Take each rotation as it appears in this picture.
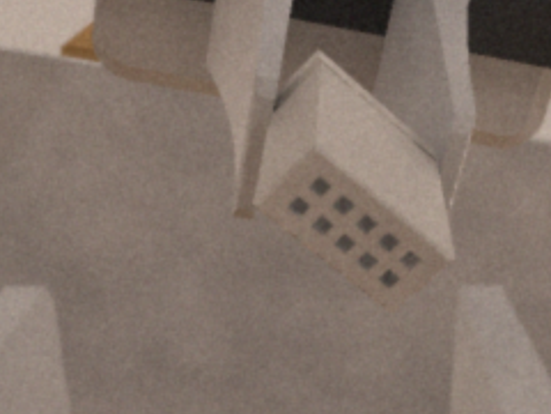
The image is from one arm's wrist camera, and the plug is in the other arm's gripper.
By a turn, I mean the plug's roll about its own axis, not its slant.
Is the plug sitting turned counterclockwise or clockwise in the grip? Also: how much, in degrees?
31 deg clockwise
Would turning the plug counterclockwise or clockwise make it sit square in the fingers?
counterclockwise
